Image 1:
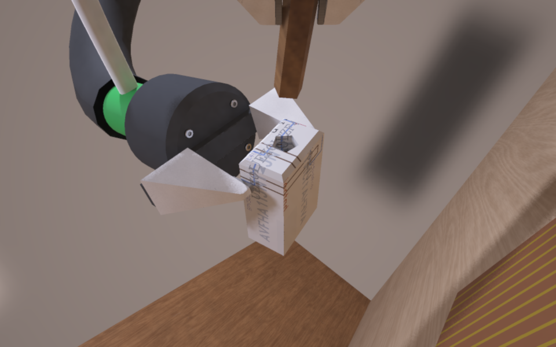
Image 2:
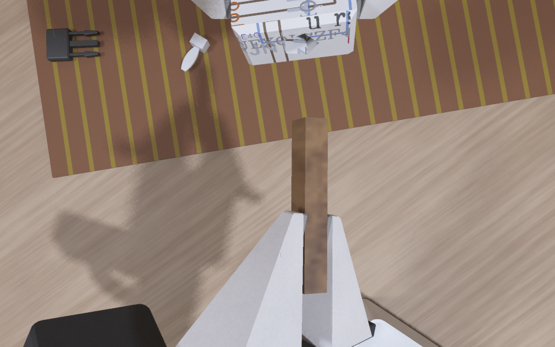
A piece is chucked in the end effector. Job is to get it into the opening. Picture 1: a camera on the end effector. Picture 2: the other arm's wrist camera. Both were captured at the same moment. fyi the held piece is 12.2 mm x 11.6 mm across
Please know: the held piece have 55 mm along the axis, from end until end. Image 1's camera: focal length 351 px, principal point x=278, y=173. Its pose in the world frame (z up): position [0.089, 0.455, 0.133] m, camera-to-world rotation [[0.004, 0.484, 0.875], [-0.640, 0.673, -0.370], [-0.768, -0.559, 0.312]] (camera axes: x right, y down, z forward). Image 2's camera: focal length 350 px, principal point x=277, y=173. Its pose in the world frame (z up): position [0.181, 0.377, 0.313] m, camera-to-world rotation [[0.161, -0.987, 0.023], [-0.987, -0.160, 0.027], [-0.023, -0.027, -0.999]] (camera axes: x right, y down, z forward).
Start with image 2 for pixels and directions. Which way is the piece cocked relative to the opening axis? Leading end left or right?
Right

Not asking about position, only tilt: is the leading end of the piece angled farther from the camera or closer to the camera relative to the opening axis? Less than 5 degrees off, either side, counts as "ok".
Closer

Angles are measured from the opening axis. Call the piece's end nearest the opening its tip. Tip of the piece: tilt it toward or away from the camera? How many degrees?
Away, 10°
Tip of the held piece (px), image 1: x=287, y=90
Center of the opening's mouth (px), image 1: x=285, y=143
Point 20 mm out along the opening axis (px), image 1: x=284, y=108
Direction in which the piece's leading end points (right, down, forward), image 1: [-0.09, 0.58, 0.81]
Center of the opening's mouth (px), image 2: x=299, y=45
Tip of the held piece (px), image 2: x=311, y=120
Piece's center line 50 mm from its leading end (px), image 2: x=310, y=271
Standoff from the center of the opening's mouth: 28.1 mm
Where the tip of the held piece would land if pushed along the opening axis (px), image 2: x=306, y=44
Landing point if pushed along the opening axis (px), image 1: x=287, y=140
